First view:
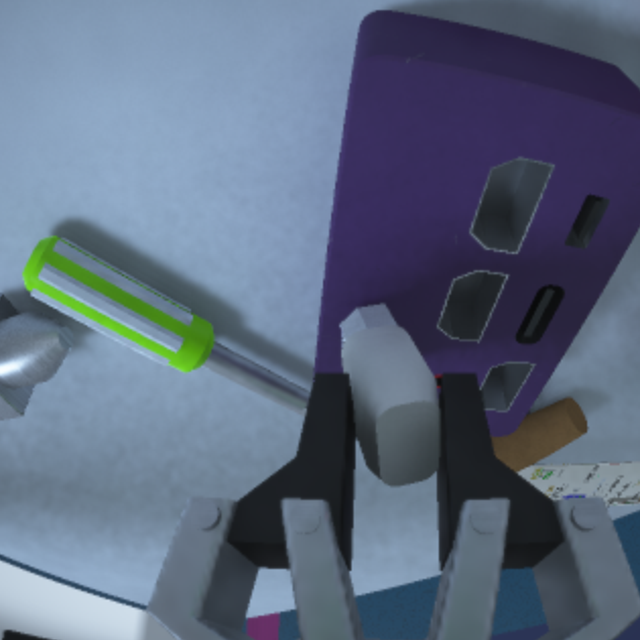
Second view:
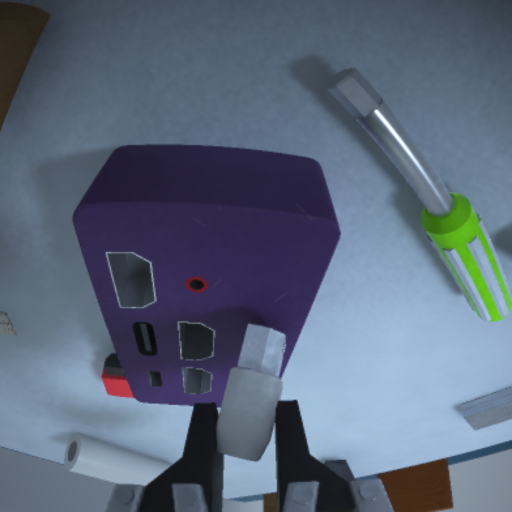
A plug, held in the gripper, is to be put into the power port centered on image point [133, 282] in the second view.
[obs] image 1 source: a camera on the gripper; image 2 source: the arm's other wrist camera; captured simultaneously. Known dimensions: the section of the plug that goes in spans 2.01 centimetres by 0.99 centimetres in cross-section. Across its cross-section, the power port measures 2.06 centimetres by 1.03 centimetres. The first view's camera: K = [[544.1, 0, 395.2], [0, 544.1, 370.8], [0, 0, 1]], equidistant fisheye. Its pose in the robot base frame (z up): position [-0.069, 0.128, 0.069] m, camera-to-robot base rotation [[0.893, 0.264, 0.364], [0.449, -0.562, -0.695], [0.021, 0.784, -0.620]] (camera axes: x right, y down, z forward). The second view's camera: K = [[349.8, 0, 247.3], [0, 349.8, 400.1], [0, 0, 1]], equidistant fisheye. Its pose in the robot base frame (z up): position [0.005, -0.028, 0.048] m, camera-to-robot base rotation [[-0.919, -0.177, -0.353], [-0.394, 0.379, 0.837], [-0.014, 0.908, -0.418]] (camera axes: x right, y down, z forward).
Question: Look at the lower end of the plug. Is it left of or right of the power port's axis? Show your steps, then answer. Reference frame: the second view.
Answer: Tip at (268, 337), power port at (133, 282)
Gap along the axis ≈ 4.3 mm
Pushed straight in, it lands at (268, 325)
Its miss has a component of 140.7 px right
Scale that way ≈ 3.68 px/mm
Offset = 140.7 / 3.68 = 38.2 mm
So: Right
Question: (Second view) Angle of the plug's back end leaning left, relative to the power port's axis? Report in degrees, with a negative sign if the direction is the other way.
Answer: +10
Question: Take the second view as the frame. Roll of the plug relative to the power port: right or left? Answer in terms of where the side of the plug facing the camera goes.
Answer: Left
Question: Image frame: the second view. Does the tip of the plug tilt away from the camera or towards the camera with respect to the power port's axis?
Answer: Towards
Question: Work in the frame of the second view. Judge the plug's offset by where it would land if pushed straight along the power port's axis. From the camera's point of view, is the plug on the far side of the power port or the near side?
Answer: The far side
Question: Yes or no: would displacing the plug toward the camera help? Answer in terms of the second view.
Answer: Yes
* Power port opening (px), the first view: (501, 387)
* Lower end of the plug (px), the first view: (365, 347)
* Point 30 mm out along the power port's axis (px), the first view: (517, 491)
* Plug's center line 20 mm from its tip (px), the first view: (388, 398)
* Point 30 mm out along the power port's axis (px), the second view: (107, 385)
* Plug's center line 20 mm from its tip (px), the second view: (252, 405)
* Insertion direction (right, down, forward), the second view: [0.01, -0.91, 0.42]
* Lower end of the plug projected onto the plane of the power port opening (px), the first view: (365, 332)
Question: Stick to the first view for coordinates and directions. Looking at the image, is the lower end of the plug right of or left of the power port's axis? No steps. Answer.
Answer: Left
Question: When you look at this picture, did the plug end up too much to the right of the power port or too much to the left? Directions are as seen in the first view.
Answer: left
